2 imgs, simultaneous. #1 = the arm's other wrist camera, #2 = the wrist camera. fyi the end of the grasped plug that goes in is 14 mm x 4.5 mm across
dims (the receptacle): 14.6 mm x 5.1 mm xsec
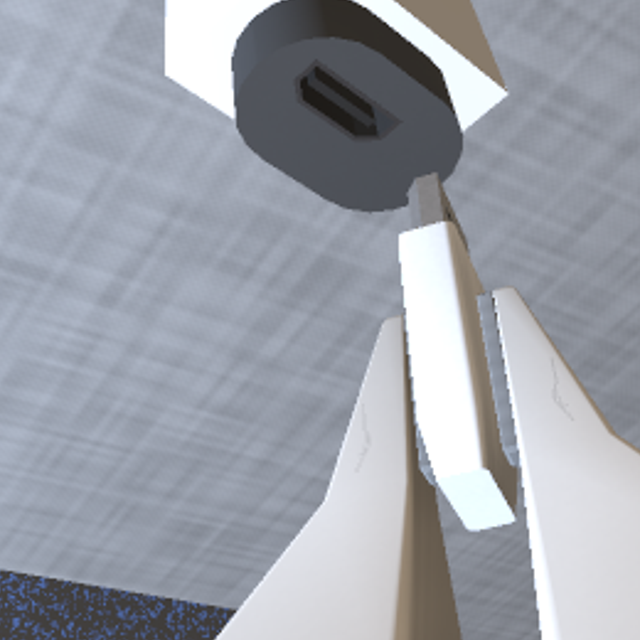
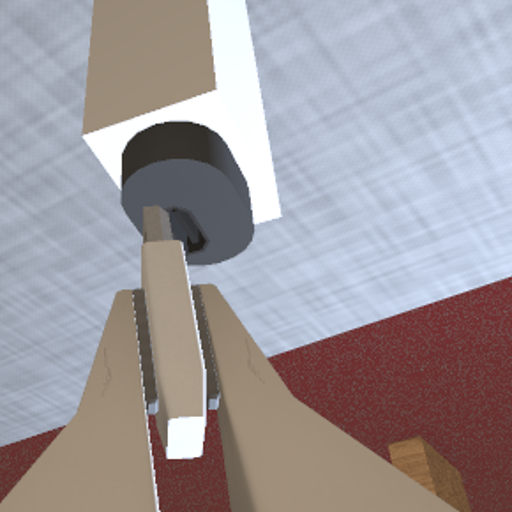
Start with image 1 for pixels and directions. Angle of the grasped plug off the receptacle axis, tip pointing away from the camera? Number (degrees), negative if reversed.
-3
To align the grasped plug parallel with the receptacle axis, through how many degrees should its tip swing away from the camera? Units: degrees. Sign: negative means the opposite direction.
3
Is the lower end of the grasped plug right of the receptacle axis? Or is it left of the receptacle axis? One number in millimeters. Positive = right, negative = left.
8.5
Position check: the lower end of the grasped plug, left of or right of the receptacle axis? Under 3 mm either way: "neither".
Right
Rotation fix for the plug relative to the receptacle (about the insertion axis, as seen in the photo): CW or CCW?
CCW
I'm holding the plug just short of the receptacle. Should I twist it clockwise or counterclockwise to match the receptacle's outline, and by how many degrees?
Counterclockwise, 25 degrees.
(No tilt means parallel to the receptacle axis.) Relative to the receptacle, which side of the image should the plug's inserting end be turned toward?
Left
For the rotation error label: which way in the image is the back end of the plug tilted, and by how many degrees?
Left, 5°
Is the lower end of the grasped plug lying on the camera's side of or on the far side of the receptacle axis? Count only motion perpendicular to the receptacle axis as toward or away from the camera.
Far side
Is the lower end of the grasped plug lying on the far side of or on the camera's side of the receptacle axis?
Far side
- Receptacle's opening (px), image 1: (343, 106)
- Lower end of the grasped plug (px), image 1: (435, 210)
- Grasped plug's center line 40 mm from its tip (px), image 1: (477, 500)
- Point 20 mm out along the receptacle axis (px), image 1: (364, 211)
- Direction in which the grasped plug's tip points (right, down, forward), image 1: [-0.06, -0.68, 0.73]
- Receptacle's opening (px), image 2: (185, 230)
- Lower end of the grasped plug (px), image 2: (155, 231)
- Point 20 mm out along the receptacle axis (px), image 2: (190, 313)
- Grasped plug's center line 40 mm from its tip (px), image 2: (185, 438)
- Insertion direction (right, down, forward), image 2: [0.04, -0.71, 0.70]
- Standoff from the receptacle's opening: 10.8 mm
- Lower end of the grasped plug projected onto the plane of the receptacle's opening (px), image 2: (154, 187)
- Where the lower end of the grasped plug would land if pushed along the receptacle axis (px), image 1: (420, 156)
